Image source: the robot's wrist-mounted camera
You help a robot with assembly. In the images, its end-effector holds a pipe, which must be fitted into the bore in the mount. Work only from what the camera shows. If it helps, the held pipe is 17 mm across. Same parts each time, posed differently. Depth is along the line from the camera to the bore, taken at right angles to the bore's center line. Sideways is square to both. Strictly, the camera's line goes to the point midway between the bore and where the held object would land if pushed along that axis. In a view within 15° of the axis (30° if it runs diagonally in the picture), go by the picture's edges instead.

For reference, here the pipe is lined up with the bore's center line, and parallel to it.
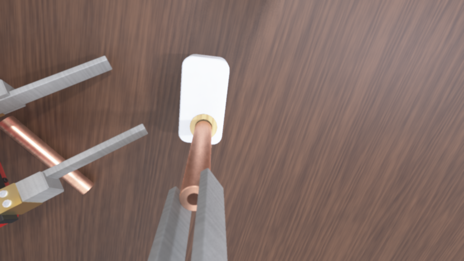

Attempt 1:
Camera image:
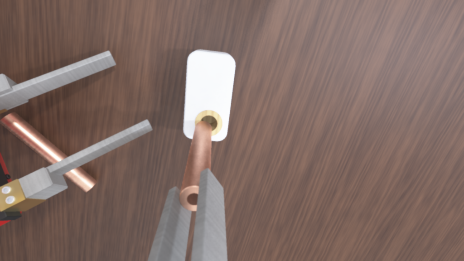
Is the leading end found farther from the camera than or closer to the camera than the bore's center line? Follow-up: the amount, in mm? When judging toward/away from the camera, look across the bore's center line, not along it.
farther, 5.4 mm
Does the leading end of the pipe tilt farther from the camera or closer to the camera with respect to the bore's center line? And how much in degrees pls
0°

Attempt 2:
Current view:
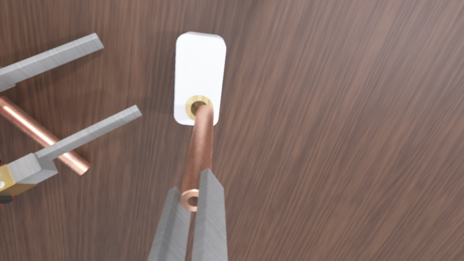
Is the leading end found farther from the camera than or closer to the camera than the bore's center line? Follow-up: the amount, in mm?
farther, 0.3 mm
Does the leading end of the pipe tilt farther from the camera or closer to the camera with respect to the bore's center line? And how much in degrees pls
closer, 5°

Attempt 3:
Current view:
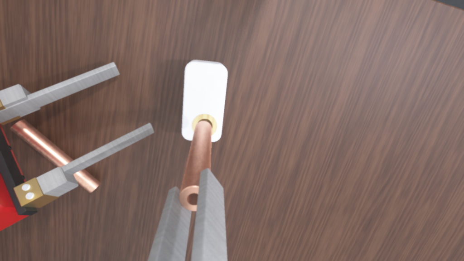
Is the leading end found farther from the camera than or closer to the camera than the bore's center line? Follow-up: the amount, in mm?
closer, 5.8 mm
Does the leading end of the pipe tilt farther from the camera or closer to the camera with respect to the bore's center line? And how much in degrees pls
closer, 2°

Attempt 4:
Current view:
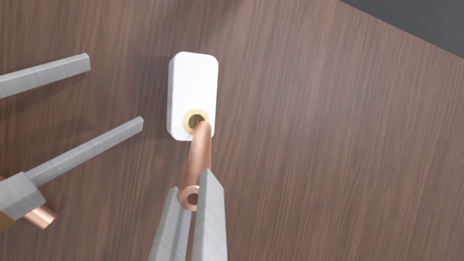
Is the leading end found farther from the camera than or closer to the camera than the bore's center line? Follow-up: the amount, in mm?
farther, 7.2 mm
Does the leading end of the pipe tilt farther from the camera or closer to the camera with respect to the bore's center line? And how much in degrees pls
farther, 10°

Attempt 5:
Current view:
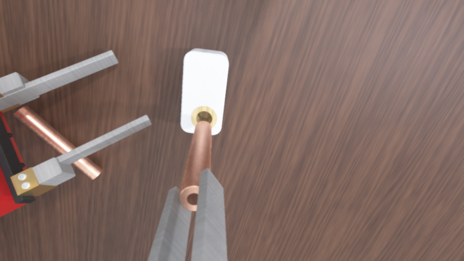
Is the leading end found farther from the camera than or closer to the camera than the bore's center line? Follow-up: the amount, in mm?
farther, 2.7 mm
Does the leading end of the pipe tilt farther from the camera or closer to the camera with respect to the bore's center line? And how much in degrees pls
farther, 3°

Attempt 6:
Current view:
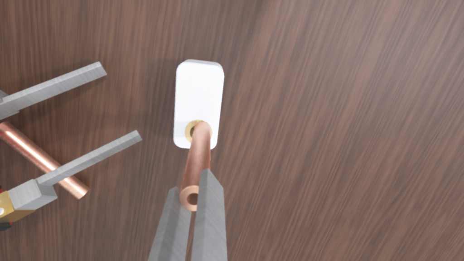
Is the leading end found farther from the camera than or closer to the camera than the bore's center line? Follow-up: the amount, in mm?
closer, 4.8 mm
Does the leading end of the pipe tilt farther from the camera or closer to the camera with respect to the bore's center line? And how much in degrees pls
farther, 1°
